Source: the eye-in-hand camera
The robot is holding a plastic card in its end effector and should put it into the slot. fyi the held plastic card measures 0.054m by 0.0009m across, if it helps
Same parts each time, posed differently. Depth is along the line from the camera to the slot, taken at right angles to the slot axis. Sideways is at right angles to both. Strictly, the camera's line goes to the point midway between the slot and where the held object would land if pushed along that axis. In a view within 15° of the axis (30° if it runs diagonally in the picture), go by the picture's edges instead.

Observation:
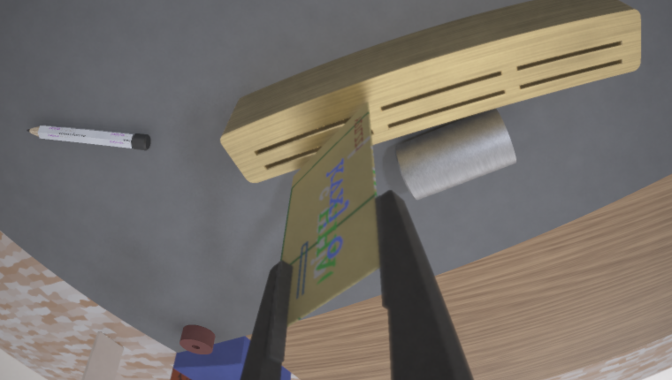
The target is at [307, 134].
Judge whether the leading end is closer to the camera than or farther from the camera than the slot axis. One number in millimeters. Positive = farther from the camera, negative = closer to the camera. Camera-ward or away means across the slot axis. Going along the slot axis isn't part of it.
+1.9
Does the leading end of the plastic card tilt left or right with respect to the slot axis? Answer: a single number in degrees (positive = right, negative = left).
0.0
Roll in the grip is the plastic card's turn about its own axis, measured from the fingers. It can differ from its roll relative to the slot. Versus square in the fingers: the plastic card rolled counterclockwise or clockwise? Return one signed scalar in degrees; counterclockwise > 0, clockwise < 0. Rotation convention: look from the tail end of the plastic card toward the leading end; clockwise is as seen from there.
+6.4
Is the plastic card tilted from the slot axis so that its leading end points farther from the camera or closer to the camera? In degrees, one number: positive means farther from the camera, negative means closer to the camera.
0.0
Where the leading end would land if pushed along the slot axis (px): [328, 140]

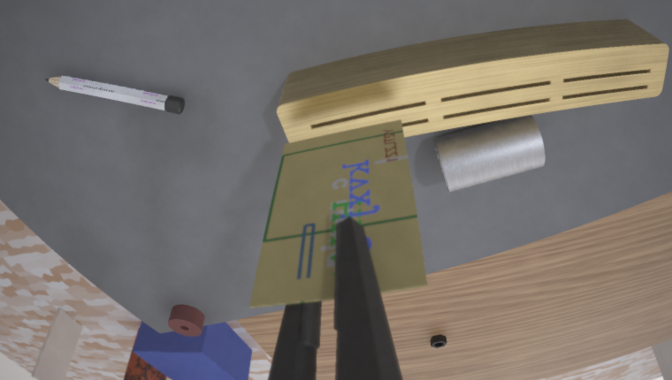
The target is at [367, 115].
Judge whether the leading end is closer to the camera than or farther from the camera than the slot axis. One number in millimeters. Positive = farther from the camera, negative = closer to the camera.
+2.3
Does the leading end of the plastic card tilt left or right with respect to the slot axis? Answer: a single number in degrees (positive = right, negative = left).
+0.9
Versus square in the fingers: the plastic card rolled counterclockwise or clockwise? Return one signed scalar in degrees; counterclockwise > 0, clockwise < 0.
-28.8
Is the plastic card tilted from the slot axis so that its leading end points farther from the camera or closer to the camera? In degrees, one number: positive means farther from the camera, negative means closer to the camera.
-0.2
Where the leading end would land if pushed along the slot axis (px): [341, 120]

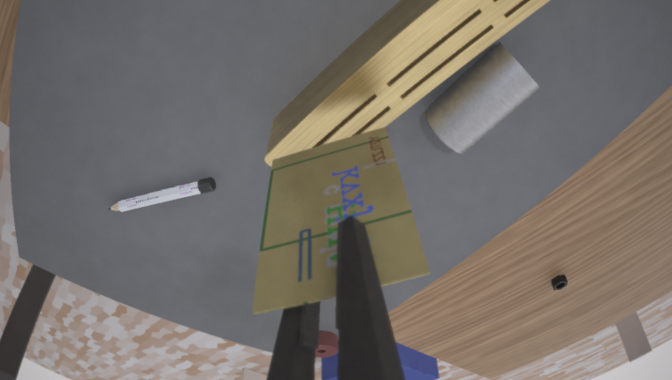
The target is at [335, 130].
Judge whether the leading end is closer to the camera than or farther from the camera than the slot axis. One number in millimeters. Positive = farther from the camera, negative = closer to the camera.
-4.1
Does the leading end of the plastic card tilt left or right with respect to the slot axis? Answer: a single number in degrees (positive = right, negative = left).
-2.3
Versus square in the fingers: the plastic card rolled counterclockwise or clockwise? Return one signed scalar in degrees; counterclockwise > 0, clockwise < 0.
-27.3
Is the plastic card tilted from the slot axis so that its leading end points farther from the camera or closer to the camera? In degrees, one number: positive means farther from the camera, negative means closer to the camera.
+6.2
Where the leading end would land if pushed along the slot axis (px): [328, 123]

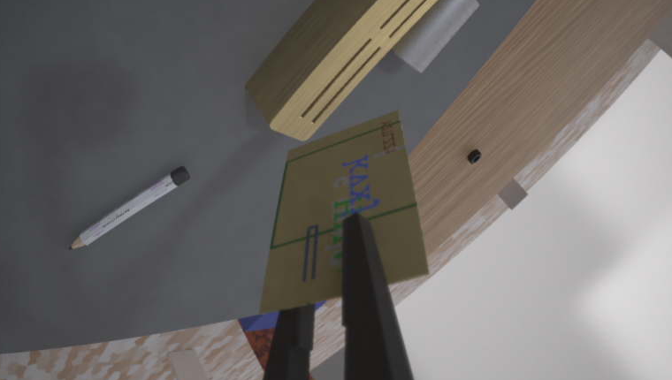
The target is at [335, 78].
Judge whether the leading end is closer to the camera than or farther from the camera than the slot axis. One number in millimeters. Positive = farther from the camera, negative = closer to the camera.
-9.9
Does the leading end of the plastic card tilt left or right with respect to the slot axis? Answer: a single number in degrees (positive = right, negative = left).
+19.1
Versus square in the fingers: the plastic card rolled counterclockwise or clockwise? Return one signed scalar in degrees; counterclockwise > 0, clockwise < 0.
-19.5
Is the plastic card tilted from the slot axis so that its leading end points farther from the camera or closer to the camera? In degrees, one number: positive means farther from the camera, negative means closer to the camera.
+28.7
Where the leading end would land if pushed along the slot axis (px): [305, 87]

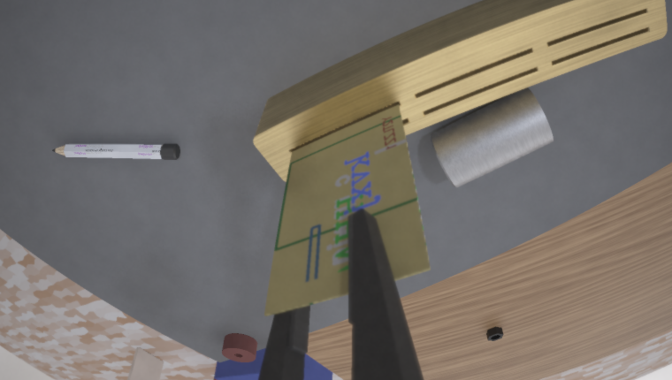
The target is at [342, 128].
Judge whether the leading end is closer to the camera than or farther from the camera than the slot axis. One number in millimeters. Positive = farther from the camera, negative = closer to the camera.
+0.3
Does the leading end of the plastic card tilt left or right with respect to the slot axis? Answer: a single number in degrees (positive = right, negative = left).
+0.2
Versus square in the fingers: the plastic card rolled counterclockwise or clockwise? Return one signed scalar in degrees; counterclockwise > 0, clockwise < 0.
-15.5
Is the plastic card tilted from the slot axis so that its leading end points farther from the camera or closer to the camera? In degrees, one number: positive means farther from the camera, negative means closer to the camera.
-0.3
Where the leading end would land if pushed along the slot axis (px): [343, 129]

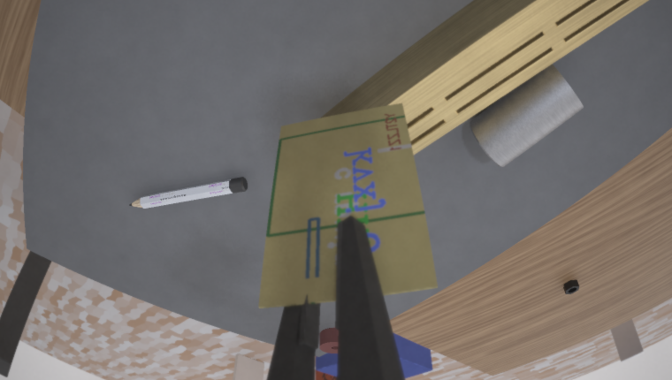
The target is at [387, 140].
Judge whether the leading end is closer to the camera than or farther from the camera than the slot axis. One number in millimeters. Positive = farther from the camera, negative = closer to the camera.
-24.0
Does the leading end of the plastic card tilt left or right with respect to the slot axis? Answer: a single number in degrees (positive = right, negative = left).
-0.4
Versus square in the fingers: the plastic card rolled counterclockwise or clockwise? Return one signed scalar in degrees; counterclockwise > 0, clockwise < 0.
-30.6
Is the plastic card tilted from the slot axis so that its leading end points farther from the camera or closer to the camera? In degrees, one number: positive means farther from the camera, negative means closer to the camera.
-3.7
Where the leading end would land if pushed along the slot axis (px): [340, 102]
